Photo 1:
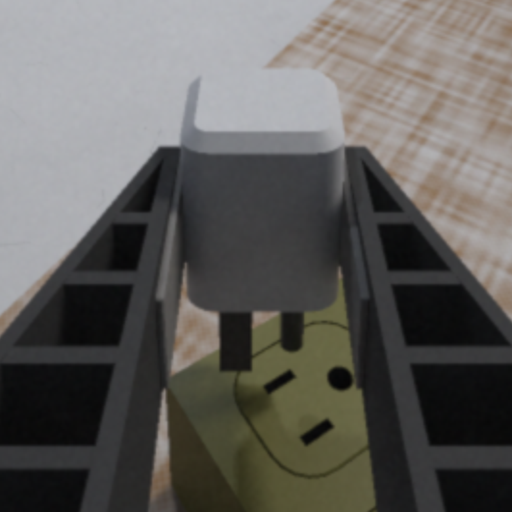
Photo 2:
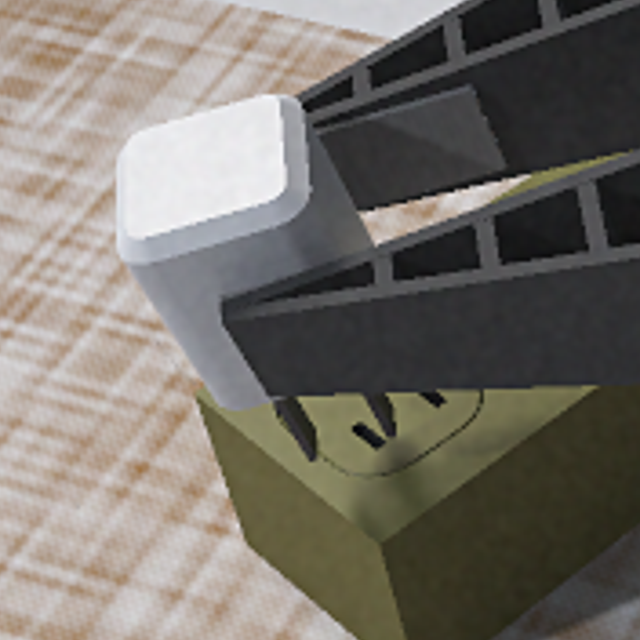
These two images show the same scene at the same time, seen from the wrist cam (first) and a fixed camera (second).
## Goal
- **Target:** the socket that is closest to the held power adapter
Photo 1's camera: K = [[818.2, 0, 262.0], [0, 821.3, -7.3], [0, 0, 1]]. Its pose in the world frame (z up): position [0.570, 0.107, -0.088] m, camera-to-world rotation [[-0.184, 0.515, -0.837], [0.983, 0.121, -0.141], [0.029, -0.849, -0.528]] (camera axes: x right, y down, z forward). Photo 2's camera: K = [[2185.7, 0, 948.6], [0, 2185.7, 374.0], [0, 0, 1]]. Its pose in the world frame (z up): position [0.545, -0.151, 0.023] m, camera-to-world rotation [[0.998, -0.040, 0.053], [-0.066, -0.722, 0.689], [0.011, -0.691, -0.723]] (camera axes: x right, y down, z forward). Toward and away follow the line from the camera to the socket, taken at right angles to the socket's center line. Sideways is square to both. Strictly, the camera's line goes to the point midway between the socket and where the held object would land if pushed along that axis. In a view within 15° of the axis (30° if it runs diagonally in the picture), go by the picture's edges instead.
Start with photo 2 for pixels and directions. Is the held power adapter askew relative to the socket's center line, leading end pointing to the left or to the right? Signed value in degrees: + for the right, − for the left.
10.4
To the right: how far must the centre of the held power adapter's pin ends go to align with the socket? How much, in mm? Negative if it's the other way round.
4.9
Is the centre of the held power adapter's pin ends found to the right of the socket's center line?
No
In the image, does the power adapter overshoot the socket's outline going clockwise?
Yes.
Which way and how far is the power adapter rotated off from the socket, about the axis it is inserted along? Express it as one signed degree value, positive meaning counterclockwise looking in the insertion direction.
-34.5°
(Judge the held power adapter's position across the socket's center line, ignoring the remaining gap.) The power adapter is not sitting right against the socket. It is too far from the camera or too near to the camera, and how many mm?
Too near to the camera, by 11.2 mm.
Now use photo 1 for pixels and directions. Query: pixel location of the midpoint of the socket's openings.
x=317, y=393
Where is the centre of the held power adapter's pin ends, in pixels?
x=262, y=345
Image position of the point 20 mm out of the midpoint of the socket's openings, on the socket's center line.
x=324, y=331
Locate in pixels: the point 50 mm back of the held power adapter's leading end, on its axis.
x=262, y=129
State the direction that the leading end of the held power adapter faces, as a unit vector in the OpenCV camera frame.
[0.00, 0.93, 0.37]
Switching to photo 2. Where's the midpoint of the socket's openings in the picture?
x=379, y=399
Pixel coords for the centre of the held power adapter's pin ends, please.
x=350, y=412
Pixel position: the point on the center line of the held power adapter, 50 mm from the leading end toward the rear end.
x=223, y=196
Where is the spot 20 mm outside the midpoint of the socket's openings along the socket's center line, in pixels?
x=357, y=314
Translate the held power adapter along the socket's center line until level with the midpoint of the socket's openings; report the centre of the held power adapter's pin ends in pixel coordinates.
x=362, y=454
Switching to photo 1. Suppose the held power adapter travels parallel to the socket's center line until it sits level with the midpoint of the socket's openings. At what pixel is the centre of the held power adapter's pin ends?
x=261, y=375
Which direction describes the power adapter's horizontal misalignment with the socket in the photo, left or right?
Left
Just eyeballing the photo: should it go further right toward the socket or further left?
It should go further right.
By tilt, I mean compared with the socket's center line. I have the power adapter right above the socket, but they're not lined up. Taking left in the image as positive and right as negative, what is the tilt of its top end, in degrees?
2.7°
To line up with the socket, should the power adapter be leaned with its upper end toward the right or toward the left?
Its upper end should be leaned toward the right.
